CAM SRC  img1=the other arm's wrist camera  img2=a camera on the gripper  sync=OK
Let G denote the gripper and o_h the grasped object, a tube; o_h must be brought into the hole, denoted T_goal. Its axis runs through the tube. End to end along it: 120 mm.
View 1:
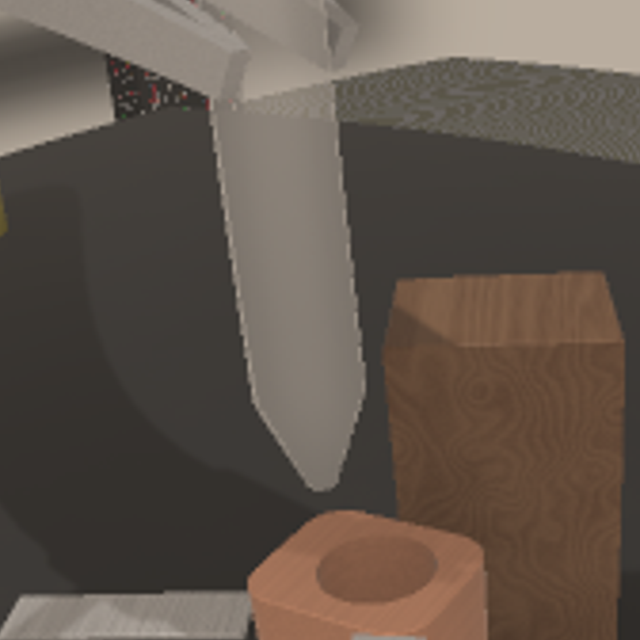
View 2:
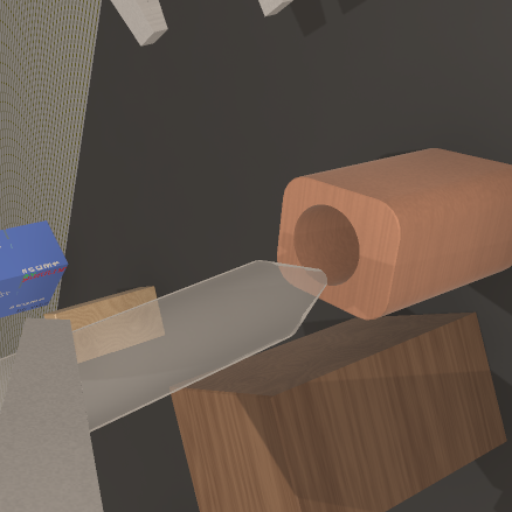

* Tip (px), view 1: (322, 485)
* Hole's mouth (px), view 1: (376, 568)
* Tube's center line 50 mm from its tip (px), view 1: (289, 242)
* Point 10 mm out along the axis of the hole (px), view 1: (371, 526)
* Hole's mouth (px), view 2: (324, 245)
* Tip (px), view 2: (319, 278)
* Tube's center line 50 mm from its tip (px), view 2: (179, 338)
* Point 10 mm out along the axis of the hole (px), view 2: (300, 252)
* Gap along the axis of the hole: 15.5 mm
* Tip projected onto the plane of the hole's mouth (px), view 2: (357, 266)
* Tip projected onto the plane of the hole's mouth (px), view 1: (331, 549)
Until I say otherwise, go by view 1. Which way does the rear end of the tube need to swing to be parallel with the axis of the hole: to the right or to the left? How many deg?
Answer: 0°
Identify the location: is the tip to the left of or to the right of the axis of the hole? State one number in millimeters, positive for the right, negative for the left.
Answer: -8.6
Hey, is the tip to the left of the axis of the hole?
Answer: Yes
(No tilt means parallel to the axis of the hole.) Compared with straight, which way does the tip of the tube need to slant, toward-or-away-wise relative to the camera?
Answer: Away from the camera
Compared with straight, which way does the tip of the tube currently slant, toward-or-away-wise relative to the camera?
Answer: Toward the camera
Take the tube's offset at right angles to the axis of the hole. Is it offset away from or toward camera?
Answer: Away
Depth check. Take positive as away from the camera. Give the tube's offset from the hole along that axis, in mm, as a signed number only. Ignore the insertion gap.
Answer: +9.1
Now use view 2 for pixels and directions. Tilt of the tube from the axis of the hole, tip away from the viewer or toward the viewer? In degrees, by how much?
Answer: Away, 1°
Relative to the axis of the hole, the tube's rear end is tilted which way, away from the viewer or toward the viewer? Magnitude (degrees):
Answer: Toward, 1°
